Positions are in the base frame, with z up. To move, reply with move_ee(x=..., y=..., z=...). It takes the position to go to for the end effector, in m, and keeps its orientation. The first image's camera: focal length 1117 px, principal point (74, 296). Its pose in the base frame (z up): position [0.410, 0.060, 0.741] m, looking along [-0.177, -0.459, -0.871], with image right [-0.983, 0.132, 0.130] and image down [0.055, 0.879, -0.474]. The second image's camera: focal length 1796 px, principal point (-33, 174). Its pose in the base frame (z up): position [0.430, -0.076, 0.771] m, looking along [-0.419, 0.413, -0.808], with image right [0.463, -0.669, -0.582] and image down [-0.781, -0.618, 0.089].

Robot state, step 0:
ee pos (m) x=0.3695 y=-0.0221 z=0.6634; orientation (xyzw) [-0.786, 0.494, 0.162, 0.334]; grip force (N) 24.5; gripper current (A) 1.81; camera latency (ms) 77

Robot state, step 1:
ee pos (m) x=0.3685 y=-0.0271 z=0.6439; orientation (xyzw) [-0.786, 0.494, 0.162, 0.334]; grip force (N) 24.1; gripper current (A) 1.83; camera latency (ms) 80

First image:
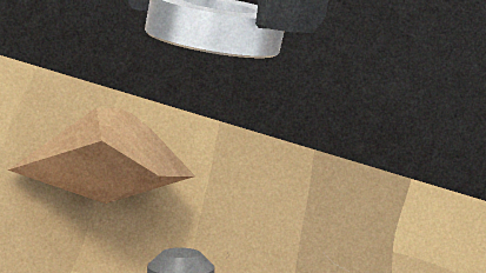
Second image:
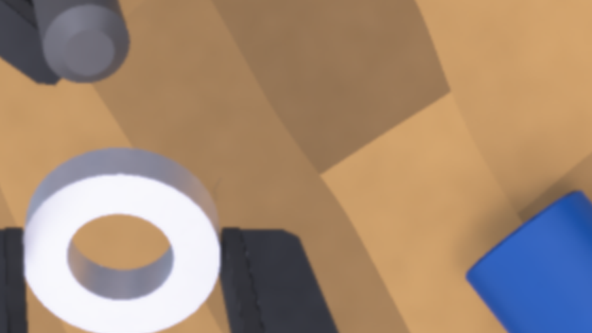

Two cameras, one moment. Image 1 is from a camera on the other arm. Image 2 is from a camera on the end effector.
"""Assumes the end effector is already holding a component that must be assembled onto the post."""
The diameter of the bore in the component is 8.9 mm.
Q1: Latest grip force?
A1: 24.1 N

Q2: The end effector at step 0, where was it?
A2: x=0.3695 y=-0.0221 z=0.6634
